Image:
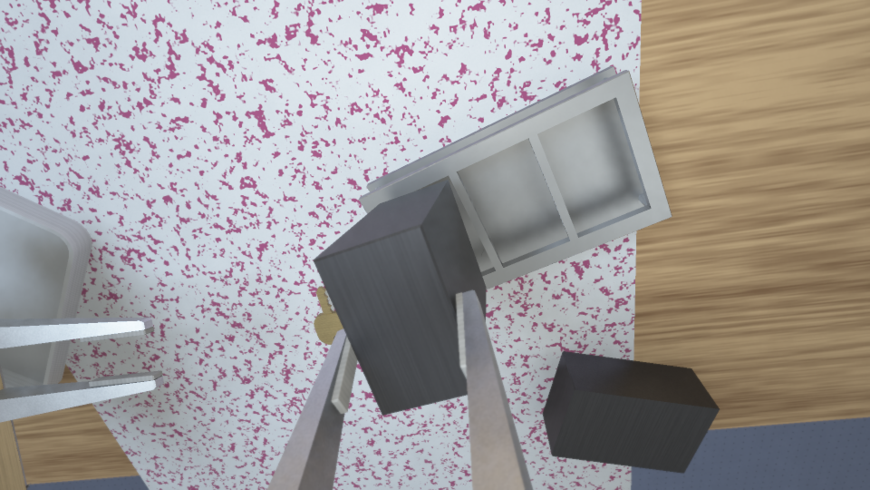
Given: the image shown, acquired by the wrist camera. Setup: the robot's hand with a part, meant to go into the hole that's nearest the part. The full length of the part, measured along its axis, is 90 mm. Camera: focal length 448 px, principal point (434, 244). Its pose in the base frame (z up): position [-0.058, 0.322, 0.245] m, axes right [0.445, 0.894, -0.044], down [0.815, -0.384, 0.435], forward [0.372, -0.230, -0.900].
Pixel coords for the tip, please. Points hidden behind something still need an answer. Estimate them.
(433, 245)
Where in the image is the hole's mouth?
(440, 239)
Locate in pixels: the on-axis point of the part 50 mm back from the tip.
(419, 281)
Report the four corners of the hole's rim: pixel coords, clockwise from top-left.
(382, 206), (448, 175), (495, 270), (433, 295)
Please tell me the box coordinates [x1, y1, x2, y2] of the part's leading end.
[381, 181, 484, 304]
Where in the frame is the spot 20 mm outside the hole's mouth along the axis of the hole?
(439, 256)
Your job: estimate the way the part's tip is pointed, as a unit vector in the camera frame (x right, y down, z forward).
[0.12, -0.28, 0.95]
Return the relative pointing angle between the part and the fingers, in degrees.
16°
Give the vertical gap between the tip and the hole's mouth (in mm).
14.3 mm
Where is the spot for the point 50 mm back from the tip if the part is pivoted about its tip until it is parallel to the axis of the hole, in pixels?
(428, 299)
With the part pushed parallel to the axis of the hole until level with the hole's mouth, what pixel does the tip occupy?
(435, 234)
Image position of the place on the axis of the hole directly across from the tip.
(439, 251)
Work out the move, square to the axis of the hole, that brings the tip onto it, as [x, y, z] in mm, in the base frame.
[4.1, 1.3, 0.0]
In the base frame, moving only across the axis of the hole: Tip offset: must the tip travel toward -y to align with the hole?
No
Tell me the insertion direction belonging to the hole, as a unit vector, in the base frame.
[0.00, 0.00, -1.00]
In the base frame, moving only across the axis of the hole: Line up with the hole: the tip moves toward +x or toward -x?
+x
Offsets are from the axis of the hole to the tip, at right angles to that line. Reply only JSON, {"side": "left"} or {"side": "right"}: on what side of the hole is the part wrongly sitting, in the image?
{"side": "left"}
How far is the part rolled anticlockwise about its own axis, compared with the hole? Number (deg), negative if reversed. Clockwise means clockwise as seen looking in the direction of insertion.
-6
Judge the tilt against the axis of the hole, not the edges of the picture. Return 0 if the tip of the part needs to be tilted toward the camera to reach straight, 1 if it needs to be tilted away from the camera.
0
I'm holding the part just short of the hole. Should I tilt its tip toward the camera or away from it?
Toward the camera.
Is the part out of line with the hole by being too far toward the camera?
Yes
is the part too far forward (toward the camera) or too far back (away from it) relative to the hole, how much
too far forward, 2.9 mm
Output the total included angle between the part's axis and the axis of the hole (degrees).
10°
